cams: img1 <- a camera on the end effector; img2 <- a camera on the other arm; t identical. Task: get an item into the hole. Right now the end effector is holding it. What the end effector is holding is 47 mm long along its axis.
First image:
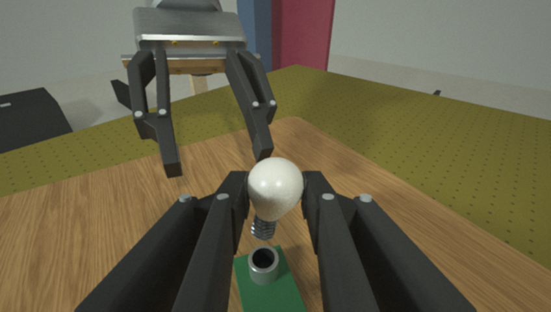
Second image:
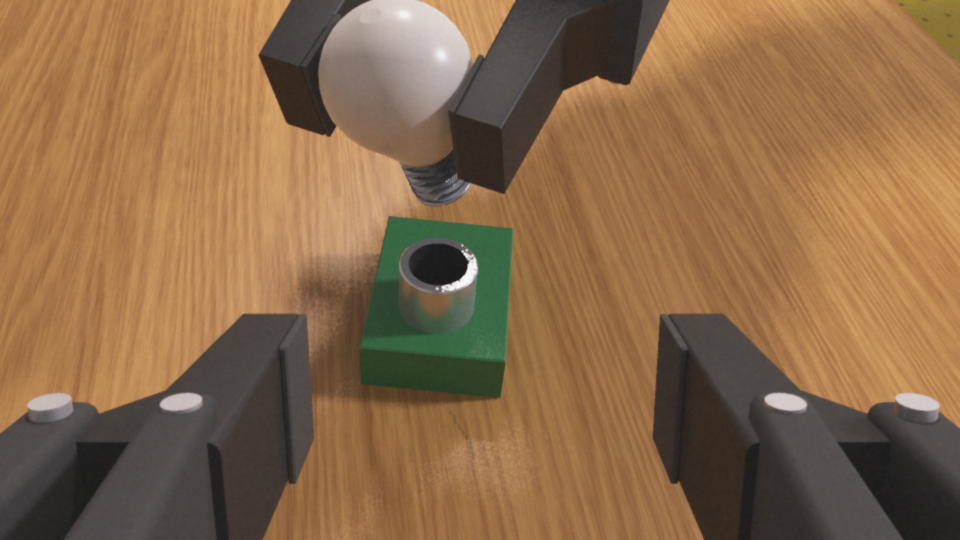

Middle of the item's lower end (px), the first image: [262, 233]
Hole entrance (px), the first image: [263, 257]
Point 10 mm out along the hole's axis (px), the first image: [262, 248]
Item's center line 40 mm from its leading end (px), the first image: [279, 171]
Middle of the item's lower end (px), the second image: [443, 184]
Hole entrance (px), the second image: [438, 263]
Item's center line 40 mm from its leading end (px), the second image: [382, 44]
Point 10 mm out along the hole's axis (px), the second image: [440, 234]
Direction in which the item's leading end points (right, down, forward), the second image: [0.25, 0.59, 0.77]
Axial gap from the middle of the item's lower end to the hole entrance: 24.8 mm
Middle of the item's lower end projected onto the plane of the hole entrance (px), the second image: [439, 263]
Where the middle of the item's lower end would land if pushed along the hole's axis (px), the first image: [263, 258]
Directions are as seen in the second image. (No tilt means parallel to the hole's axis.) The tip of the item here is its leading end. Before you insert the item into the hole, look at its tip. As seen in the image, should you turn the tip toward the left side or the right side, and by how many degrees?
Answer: The left side, 19 degrees
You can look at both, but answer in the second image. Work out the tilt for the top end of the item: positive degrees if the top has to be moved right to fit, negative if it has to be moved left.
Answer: +19°
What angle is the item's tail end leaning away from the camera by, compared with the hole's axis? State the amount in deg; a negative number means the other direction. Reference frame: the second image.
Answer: -8
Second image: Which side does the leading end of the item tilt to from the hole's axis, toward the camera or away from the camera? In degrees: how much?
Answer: Away, 8°
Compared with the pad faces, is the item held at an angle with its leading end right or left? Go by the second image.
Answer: Right
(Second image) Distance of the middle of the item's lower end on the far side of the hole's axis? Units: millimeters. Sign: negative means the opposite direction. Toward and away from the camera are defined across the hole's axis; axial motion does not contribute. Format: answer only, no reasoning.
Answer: +0.3
